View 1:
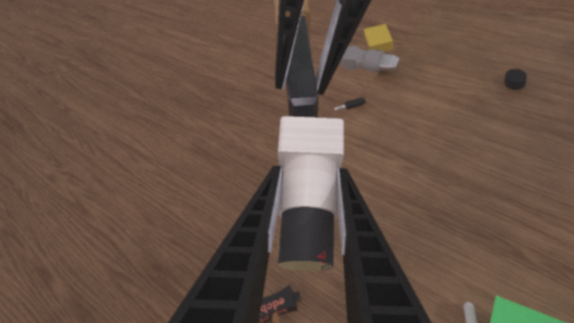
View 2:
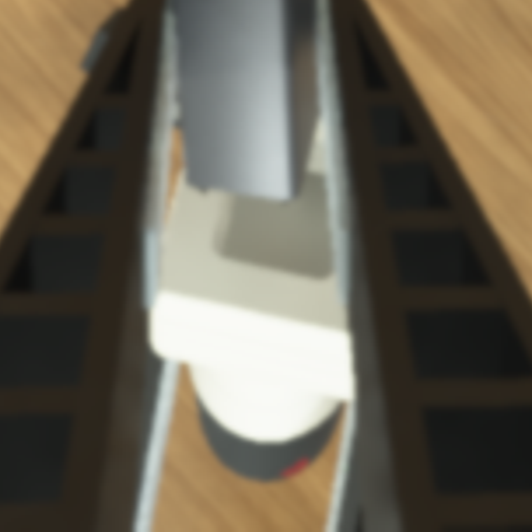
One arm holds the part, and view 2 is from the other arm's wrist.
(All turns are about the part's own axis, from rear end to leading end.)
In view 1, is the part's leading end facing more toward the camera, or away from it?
Away
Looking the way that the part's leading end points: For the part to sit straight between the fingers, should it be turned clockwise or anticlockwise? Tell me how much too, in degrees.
0 degrees
